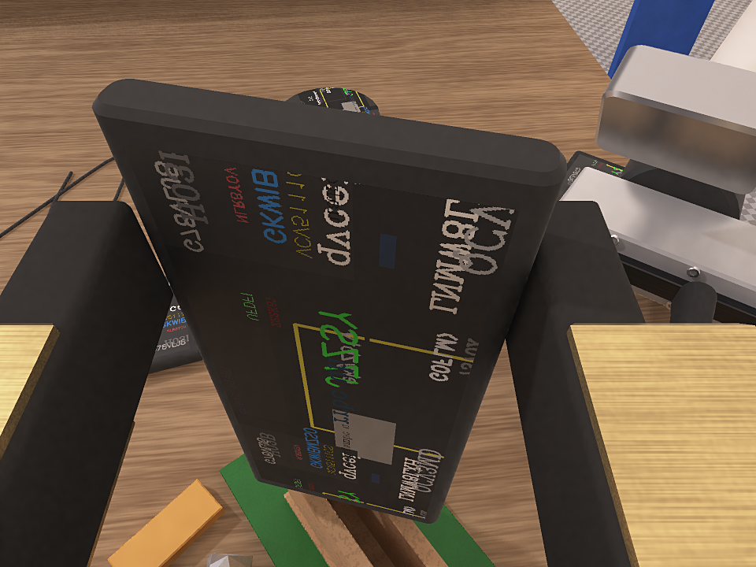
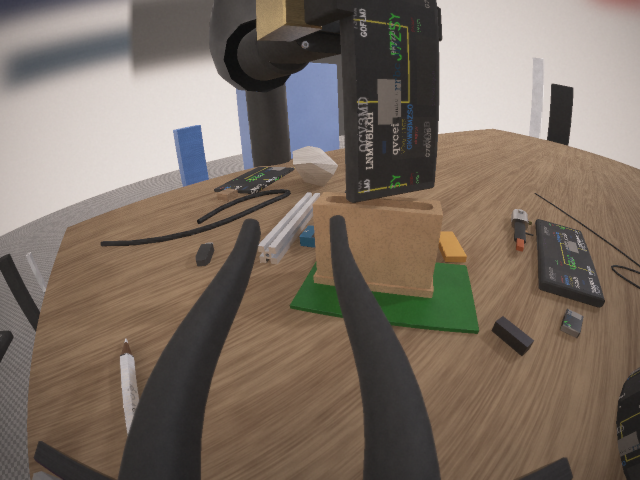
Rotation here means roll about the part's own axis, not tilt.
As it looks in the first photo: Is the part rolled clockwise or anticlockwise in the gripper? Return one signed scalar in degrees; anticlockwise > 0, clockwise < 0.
-13
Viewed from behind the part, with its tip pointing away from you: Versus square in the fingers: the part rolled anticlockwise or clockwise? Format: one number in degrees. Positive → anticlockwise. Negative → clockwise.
-13
